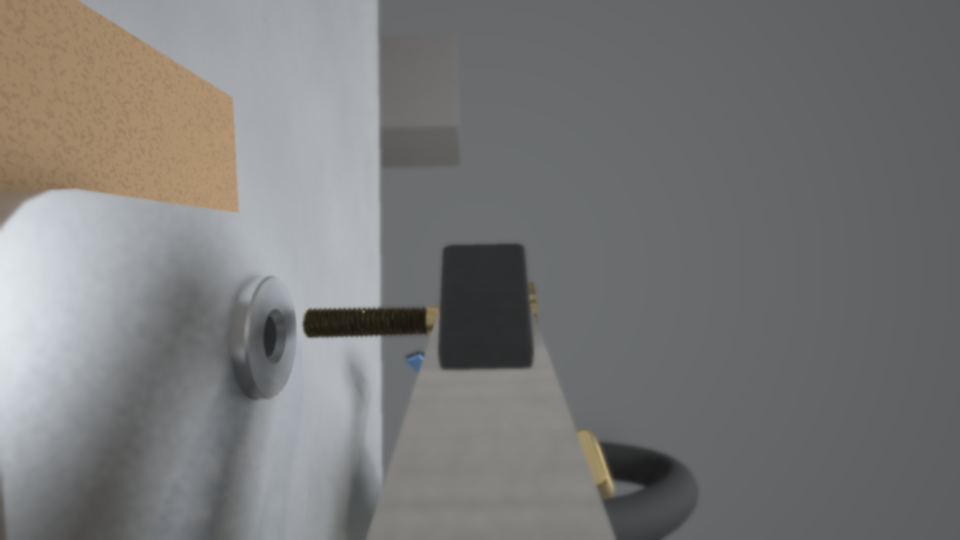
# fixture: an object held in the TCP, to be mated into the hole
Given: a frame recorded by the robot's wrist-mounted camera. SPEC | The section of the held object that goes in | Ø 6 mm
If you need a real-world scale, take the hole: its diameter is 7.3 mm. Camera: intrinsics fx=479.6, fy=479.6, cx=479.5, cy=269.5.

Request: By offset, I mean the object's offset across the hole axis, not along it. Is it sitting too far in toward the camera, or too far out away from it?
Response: Too far out away from it
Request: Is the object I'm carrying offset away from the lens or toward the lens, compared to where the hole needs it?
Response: It's offset away from the lens.
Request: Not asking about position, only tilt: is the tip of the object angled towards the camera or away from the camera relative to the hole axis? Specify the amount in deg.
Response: away, 2°
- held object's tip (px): (307, 323)
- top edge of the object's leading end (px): (308, 308)
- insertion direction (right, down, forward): [-1.00, 0.03, -0.02]
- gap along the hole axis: 3 mm
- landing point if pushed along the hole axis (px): (292, 323)
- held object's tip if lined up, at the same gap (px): (292, 335)
